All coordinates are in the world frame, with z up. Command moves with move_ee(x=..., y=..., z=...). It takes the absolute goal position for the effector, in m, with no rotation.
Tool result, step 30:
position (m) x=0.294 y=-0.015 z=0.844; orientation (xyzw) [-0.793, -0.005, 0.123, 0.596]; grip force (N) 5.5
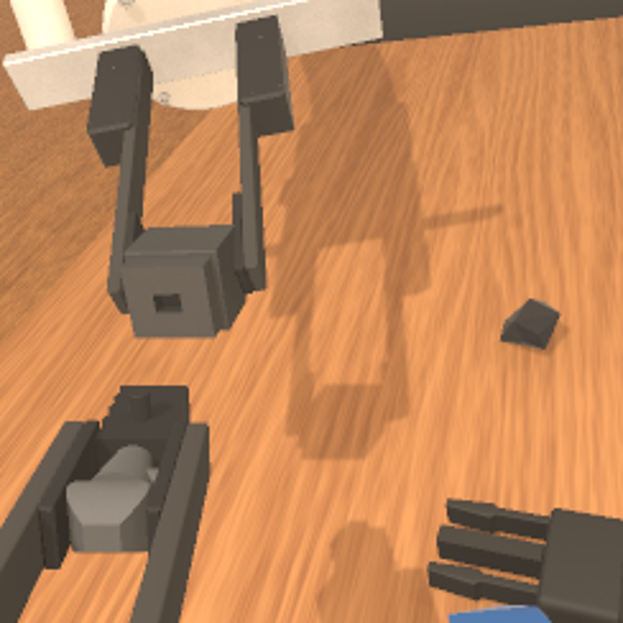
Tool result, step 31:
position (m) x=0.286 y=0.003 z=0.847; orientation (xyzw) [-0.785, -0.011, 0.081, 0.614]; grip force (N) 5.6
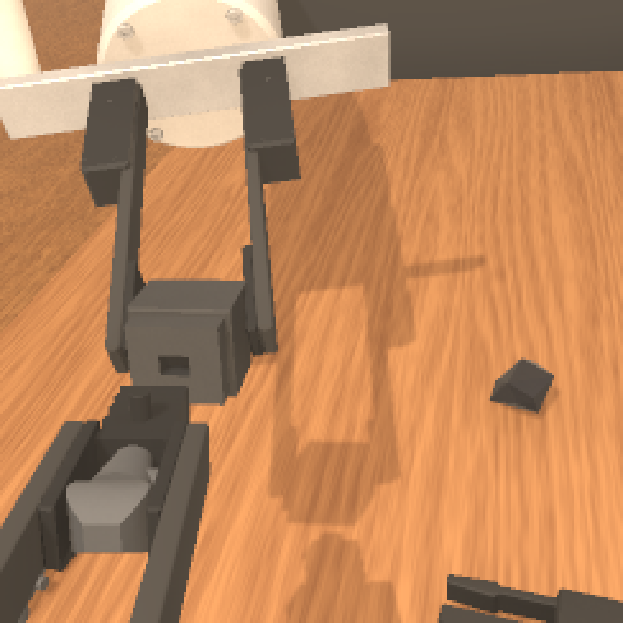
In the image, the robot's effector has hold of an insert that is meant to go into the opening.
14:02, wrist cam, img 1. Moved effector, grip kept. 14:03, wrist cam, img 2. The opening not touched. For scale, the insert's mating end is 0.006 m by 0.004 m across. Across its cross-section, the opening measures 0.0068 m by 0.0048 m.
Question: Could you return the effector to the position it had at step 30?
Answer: move_ee(x=0.294, y=-0.015, z=0.844)

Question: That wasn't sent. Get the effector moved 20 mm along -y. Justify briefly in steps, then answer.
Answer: Now at x=0.286 y=0.003 z=0.847
Move by x=0.000 y=-0.020 z=0.000
x: 0.286 + 0.000 = 0.286
y: 0.003 - 0.020 = -0.017
z: 0.847 + 0.000 = 0.847
So: move_ee(x=0.286, y=-0.017, z=0.847)
